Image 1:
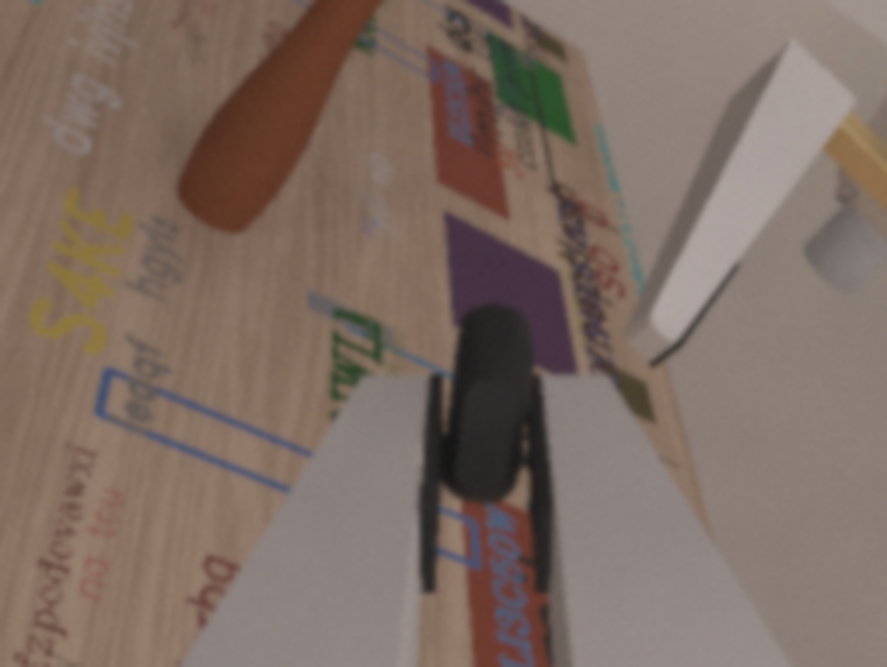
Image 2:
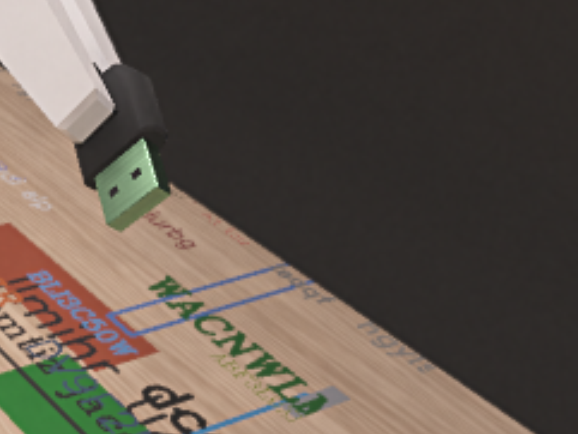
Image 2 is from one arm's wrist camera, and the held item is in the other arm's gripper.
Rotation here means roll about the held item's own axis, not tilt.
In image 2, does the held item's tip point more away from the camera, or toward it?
Toward
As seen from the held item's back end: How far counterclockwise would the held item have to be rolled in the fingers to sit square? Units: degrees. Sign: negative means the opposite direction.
7
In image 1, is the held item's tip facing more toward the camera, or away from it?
Away
